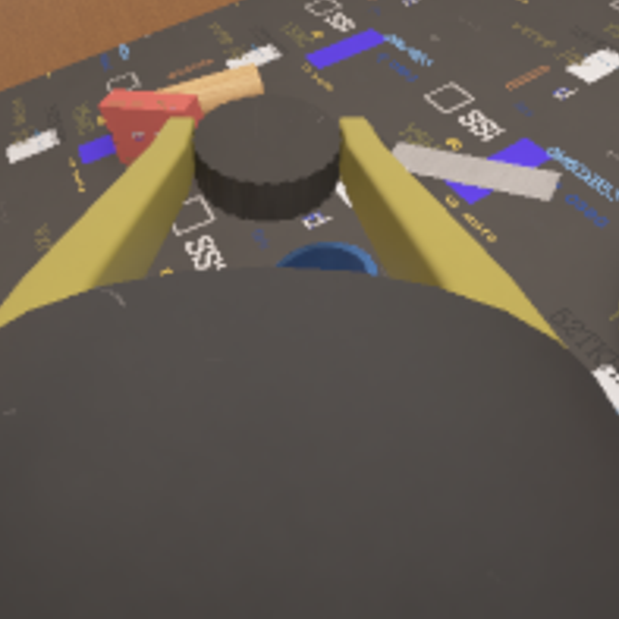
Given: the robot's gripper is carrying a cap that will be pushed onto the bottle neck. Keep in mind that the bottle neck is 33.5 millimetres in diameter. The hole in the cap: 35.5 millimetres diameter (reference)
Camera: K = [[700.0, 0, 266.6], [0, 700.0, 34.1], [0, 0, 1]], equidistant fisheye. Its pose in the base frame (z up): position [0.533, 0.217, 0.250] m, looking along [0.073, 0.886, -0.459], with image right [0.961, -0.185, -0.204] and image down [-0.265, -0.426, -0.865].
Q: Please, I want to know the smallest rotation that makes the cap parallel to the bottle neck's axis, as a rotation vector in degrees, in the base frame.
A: [-3, -11, 0]
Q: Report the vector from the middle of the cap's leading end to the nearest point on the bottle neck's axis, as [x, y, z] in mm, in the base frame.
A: [6.5, -14.8, 0.0]
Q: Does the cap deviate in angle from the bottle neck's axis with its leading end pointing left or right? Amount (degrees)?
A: left, 12 degrees
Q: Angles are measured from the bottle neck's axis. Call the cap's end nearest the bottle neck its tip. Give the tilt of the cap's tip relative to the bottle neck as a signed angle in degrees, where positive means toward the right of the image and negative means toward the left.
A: -12°
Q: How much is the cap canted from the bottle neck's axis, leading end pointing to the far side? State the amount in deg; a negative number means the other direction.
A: +2
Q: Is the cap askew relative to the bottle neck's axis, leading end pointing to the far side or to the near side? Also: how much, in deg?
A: far side, 2 degrees
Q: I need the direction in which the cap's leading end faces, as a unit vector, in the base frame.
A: [-0.20, 0.05, -0.98]
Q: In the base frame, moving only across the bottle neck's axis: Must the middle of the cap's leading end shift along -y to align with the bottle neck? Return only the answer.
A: yes
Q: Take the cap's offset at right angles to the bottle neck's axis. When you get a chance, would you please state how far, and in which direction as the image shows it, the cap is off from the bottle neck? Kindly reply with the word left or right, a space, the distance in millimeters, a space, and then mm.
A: left 7.2 mm
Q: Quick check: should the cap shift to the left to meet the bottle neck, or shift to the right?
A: It should shift to the right.
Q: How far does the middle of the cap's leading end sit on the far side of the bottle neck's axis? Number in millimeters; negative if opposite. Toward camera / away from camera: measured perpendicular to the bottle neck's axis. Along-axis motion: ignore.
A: +14.4
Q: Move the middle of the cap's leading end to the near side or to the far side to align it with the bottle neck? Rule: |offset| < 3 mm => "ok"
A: near side
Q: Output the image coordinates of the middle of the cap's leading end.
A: (267, 172)
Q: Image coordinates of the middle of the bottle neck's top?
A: (321, 280)
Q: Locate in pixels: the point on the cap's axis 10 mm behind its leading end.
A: (267, 144)
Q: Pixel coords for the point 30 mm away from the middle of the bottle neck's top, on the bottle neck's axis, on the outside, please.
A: (303, 207)
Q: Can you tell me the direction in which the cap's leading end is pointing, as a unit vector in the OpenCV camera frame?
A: [0.00, 0.88, 0.48]
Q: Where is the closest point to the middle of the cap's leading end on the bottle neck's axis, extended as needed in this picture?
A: (301, 198)
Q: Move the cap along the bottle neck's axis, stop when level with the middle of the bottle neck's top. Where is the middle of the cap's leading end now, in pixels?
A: (289, 253)
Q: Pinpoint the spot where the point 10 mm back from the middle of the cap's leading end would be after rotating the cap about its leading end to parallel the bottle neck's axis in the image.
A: (259, 144)
